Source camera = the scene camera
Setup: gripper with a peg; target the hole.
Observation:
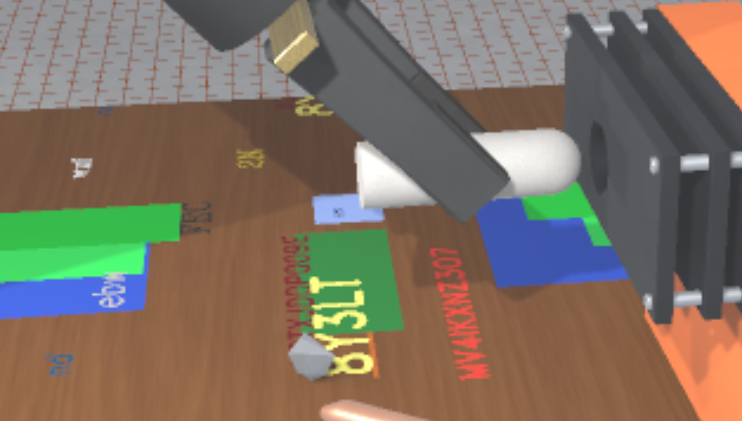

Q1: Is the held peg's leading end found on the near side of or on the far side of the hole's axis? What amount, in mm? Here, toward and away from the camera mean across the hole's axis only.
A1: Hard to tell from this view: somewhere between 11.0 mm to the near side and 5.0 mm to the far side. I'd look again from closer, or from another side.
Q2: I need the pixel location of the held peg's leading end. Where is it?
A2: (579, 159)
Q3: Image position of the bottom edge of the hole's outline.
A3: (601, 191)
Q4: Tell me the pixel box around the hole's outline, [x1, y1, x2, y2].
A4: [591, 125, 606, 191]
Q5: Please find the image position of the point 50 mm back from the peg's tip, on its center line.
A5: (441, 169)
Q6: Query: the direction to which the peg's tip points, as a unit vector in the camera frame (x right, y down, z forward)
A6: [0.98, -0.07, 0.18]
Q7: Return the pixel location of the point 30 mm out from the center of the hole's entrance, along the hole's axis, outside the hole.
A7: (516, 164)
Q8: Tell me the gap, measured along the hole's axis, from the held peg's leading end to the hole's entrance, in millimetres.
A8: 7.0 mm
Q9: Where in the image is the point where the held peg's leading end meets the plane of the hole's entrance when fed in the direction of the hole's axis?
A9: (598, 158)
